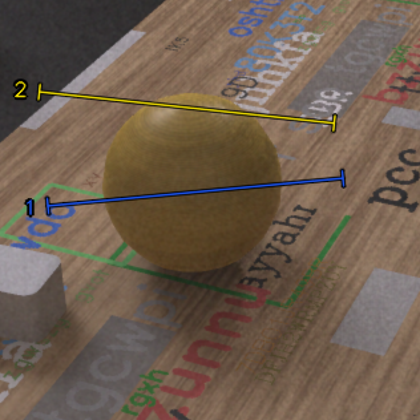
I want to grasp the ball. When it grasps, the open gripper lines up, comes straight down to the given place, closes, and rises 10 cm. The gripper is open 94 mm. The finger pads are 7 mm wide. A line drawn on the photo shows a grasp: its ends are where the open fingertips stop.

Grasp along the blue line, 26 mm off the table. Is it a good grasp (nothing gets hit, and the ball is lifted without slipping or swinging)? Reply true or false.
true
